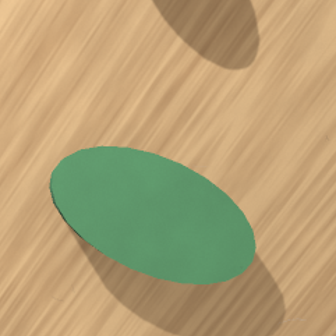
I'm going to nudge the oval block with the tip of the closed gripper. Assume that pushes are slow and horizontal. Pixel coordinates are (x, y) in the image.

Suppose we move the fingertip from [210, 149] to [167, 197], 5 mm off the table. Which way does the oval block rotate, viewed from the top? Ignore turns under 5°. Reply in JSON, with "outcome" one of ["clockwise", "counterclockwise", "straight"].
{"outcome": "straight"}
